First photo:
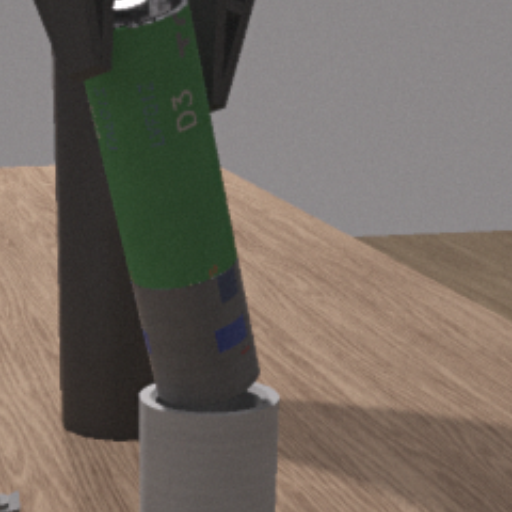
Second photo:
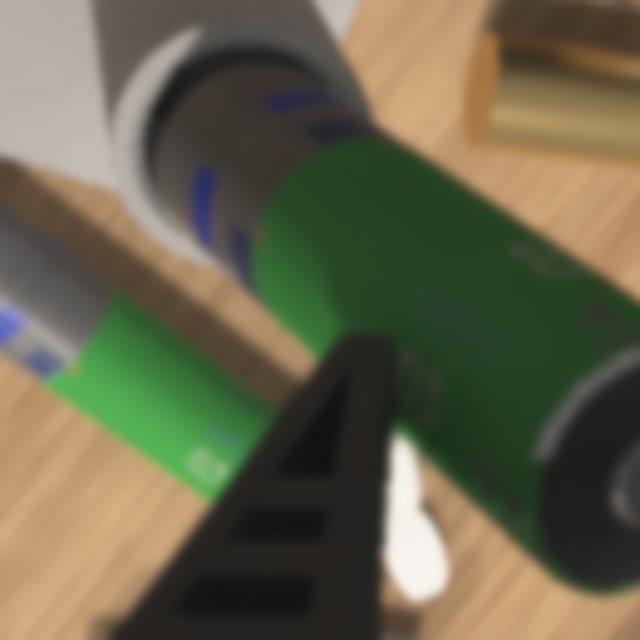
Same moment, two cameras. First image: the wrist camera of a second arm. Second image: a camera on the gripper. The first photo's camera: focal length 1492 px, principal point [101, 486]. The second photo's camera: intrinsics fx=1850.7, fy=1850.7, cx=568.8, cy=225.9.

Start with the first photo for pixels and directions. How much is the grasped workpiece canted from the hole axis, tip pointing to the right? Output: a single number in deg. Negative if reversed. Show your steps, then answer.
Tip at [208, 381]
50 mm back along its center line: [149, 105]
If it were straight, that would be at [213, 86]
The difference has a component of 62.9 px to the left
At about 6.23 px/mm, that's 62.9 / 6.23 = 10.1 mm
Its back end leans asin(10.1 / 50) = 12° that way, so its tip points to the right
=> 12
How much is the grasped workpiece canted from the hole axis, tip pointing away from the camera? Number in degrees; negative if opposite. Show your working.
If it were straight, the grasped workpiece would be seen about 74° from end-on
It's seen about 63° from end-on
Its back end leans 74 - 63 = 11° nearer to the camera, so its tip points further from the camera
=> 11
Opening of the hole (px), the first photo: [209, 395]
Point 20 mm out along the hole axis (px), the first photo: [211, 282]
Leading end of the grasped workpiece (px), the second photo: [249, 157]
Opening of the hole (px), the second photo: [246, 147]
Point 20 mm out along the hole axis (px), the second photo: [272, 224]
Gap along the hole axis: 2.5 mm
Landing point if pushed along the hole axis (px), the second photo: [246, 148]
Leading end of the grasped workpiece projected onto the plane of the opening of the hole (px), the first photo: [208, 395]
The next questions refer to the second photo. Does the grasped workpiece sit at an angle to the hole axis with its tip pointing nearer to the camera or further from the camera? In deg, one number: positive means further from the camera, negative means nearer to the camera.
-5
